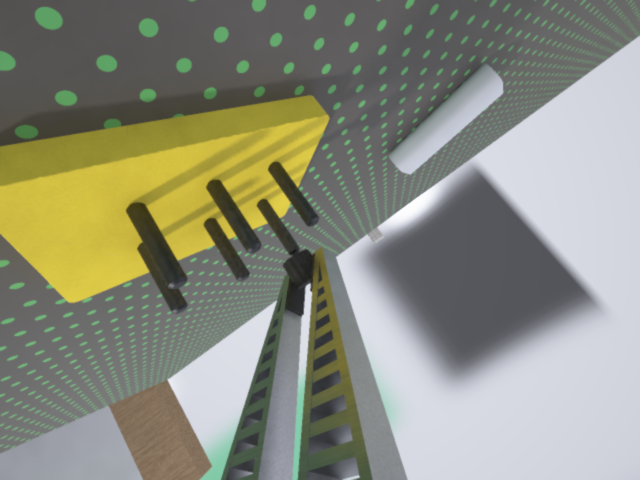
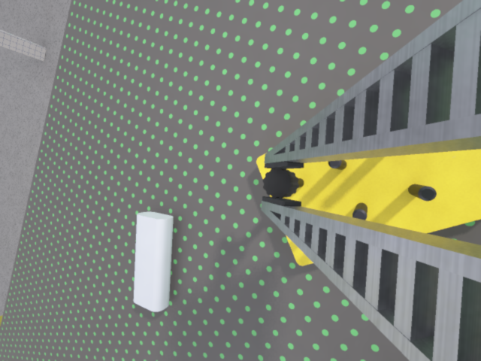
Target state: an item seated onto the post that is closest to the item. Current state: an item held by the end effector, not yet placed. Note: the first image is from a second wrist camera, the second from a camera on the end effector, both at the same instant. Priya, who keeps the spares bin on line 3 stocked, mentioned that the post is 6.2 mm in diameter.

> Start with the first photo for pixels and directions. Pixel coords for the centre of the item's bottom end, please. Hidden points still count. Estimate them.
[295, 257]
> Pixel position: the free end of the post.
[295, 252]
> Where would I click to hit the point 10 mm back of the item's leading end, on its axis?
[306, 275]
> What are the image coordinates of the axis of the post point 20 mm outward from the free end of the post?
[319, 287]
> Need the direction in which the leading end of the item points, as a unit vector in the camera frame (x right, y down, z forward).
[-0.53, -0.83, 0.18]
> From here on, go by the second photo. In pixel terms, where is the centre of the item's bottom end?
[285, 183]
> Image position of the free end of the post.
[284, 184]
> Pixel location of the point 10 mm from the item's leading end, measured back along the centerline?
[279, 183]
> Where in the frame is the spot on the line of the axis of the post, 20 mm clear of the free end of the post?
[270, 185]
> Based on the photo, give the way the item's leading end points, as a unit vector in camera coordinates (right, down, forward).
[0.46, 0.03, 0.89]
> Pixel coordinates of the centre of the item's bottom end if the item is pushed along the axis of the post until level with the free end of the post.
[286, 183]
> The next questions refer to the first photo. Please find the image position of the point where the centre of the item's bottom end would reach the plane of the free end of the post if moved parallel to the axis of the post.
[293, 254]
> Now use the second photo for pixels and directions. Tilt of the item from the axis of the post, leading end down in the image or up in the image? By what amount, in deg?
down, 3 degrees
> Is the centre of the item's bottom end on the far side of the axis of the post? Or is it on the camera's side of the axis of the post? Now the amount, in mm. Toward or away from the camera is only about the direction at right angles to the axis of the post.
camera's side, 1.5 mm
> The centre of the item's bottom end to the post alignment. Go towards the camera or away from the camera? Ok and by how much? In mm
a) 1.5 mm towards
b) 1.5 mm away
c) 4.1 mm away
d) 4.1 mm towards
b
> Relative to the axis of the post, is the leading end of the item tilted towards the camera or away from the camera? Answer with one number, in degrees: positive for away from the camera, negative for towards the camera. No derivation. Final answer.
0
